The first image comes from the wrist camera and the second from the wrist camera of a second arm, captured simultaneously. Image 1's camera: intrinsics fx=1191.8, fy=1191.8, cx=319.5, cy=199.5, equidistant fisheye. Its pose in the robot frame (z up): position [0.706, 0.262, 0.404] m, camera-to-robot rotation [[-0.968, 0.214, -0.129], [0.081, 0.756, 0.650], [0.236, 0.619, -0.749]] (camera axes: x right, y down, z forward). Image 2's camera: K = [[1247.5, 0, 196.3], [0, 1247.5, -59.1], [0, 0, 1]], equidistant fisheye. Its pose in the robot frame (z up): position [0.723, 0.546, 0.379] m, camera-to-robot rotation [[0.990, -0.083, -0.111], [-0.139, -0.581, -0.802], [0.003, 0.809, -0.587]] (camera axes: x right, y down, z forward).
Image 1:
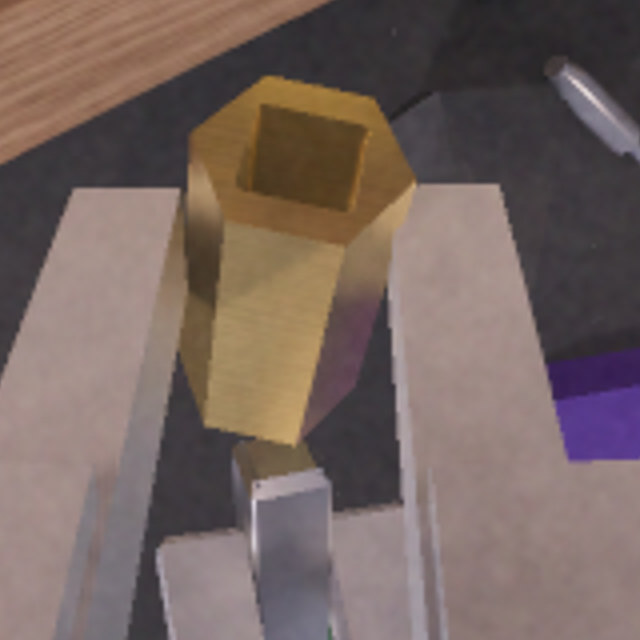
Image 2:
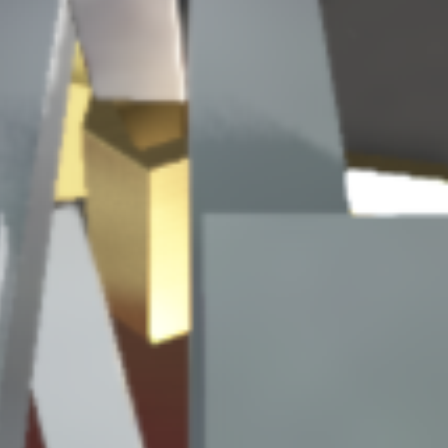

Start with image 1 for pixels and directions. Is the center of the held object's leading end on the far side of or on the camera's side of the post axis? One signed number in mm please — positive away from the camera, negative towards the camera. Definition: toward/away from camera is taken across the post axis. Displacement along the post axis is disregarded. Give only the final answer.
-0.3
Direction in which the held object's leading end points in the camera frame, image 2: [0.02, -0.75, -0.66]
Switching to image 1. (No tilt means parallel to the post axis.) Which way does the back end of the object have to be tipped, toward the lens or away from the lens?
Away from the lens
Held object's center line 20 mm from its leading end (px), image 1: (279, 289)
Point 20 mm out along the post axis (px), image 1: (277, 352)
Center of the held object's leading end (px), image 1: (265, 369)
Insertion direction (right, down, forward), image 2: [-0.02, -0.47, -0.88]
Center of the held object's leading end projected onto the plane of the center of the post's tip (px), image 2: (157, 60)
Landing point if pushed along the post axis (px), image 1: (268, 457)
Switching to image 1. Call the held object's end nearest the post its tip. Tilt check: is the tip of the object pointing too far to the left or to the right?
left
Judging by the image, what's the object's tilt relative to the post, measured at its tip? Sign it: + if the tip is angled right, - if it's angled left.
-6.3°
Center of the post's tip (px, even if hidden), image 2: (143, 60)
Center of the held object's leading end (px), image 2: (163, 105)
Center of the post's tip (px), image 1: (280, 455)
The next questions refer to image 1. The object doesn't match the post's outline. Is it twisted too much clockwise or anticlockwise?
clockwise
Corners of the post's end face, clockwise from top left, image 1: (238, 439), (304, 426), (324, 471), (255, 486)
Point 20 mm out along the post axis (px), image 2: (151, 112)
